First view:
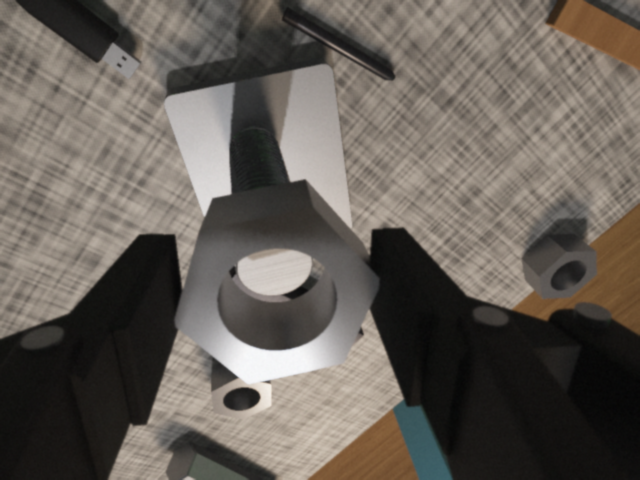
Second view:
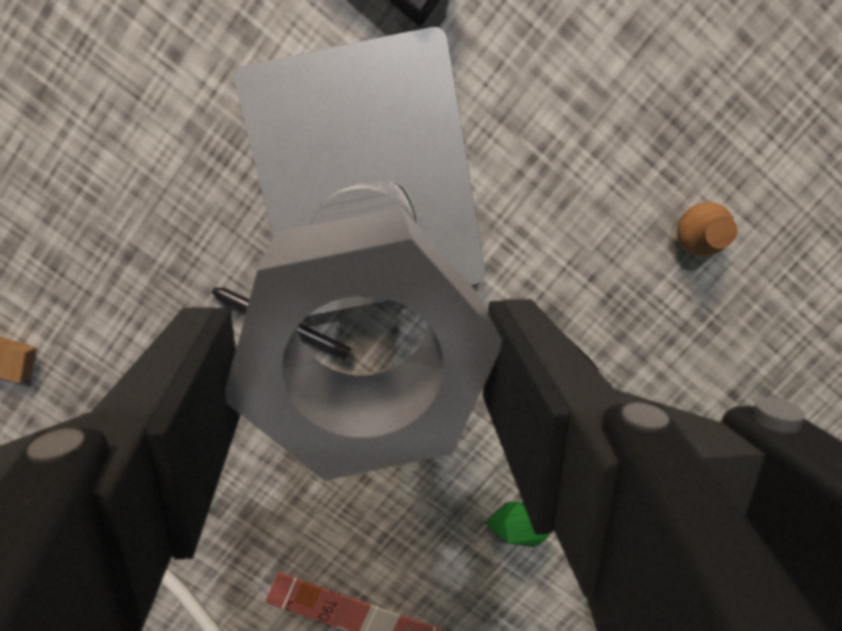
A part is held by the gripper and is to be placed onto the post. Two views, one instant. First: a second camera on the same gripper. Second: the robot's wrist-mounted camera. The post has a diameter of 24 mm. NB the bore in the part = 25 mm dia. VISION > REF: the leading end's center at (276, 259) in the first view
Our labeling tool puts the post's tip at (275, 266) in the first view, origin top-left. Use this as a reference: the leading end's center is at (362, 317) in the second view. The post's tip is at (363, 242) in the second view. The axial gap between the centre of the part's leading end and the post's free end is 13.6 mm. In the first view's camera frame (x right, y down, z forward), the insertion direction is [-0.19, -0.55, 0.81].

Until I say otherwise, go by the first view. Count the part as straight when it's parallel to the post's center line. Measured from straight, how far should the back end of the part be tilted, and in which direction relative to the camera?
11°, away from the camera

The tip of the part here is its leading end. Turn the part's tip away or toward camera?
toward

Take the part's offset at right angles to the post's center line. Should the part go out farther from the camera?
Yes

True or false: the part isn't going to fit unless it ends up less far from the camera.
False

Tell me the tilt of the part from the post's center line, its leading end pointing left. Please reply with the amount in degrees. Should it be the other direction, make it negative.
-4
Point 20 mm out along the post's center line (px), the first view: (283, 313)
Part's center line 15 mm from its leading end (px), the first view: (277, 289)
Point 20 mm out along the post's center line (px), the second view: (353, 255)
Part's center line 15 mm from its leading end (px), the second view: (363, 354)
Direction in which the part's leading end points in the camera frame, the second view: [-0.10, -0.40, 0.91]
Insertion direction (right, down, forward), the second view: [-0.01, -0.24, 0.97]
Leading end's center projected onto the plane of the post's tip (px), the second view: (368, 301)
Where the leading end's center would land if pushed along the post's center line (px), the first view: (271, 230)

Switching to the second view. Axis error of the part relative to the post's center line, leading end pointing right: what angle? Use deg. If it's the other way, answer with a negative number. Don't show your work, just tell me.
-5
